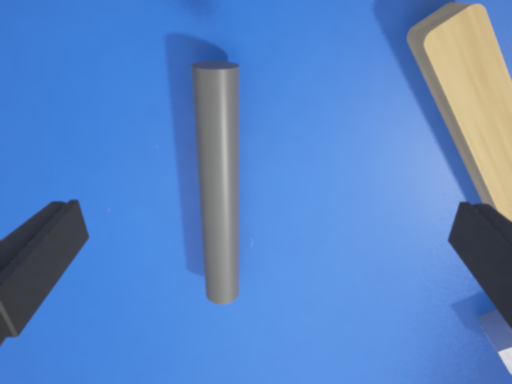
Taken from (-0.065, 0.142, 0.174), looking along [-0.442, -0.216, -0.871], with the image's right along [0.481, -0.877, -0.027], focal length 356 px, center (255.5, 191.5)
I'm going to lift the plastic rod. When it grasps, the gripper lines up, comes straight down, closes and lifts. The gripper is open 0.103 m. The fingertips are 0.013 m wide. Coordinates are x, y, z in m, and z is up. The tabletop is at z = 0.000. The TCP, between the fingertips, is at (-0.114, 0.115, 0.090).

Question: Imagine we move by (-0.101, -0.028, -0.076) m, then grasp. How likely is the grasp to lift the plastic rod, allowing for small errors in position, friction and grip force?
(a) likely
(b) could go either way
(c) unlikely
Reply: b

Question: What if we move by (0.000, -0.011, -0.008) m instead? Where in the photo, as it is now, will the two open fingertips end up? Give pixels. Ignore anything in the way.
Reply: (131, 218) and (467, 221)

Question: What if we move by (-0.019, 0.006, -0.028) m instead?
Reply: (88, 207) and (366, 208)
